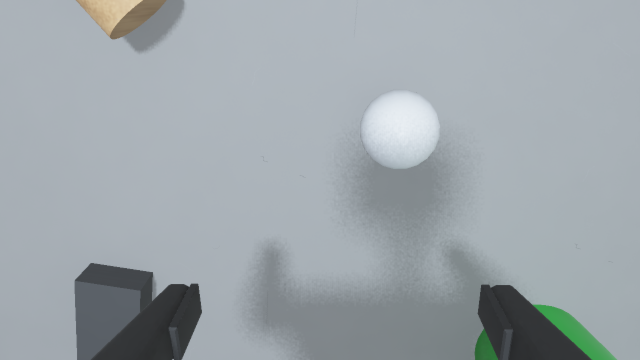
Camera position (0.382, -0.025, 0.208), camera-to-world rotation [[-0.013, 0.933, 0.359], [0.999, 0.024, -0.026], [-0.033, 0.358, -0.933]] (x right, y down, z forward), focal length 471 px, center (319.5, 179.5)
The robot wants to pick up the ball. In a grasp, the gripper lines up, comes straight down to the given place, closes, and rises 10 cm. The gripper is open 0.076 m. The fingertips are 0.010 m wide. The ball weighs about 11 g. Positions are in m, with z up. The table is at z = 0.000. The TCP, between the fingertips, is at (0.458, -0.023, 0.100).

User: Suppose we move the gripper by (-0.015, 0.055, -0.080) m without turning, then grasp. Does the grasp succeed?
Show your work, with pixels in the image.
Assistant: Open fingertips: (378, 158) and (561, 156)
Their height above the table: 0.019 m
Way in: a finger hits the ball at (378, 154).
Answer: No
